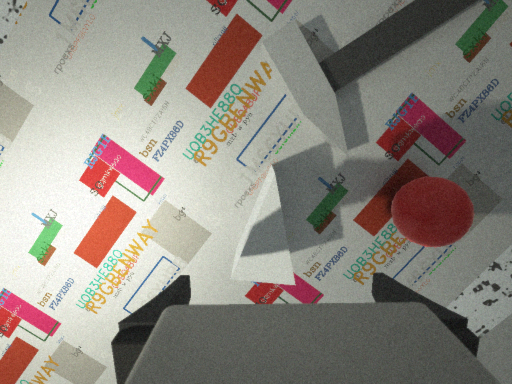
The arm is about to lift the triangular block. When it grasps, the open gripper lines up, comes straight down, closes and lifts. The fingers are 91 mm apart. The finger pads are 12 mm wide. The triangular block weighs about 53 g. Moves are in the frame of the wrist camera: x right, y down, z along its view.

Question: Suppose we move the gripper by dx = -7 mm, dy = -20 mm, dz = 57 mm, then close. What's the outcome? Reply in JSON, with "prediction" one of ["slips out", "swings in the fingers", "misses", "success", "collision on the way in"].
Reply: {"prediction": "success"}

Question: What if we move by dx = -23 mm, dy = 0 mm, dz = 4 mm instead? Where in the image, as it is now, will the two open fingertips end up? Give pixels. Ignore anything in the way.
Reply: (147, 283) and (323, 280)

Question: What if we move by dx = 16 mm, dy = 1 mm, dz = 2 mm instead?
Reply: (223, 285) and (402, 283)
